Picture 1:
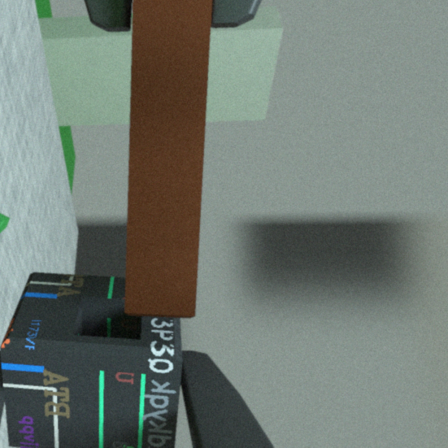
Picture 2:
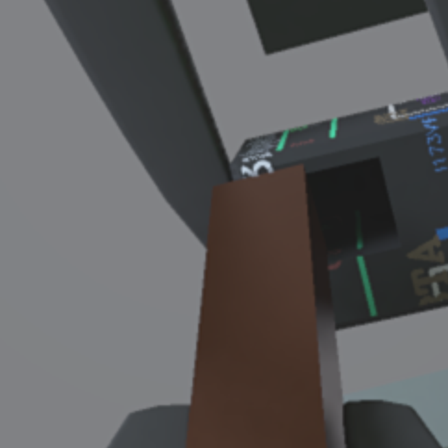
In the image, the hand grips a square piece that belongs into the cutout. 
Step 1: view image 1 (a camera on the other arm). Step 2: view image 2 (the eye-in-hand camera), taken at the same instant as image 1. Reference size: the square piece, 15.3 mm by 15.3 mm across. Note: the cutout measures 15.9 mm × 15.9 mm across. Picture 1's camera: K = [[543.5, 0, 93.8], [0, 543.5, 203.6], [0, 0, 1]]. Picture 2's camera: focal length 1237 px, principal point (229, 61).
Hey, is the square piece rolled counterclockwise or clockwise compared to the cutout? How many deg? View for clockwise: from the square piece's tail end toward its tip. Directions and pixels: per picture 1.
counterclockwise, 1°
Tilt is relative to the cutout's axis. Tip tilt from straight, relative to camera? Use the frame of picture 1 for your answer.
13° toward the camera.
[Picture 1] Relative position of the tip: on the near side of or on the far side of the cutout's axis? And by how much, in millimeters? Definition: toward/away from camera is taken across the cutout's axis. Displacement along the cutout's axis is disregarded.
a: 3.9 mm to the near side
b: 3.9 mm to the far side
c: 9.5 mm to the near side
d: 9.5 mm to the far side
a
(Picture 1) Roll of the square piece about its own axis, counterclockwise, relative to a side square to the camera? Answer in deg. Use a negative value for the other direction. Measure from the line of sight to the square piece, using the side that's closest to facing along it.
2
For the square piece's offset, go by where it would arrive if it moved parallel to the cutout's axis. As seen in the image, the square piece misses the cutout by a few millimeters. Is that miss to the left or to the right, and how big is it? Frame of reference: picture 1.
To the right, 11.6 mm
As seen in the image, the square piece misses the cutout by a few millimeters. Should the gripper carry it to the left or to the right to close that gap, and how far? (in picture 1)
To the left, 11.6 mm
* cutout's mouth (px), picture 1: (109, 316)
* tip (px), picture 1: (159, 305)
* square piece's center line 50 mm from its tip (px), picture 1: (167, 84)
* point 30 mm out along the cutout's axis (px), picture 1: (111, 206)
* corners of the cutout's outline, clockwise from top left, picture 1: (81, 296), (142, 300), (140, 339), (72, 335)
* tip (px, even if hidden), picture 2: (269, 214)
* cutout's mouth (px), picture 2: (344, 212)
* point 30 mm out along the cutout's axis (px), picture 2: (343, 252)
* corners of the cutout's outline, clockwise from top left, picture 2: (288, 177), (379, 156), (401, 247), (310, 267)
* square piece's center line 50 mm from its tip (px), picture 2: (271, 376)
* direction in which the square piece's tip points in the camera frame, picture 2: [0.03, -0.29, 0.96]
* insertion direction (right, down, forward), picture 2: [0.10, -0.07, 0.99]
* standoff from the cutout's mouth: 6.9 mm
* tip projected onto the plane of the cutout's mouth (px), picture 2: (272, 206)
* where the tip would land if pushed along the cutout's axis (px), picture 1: (157, 329)
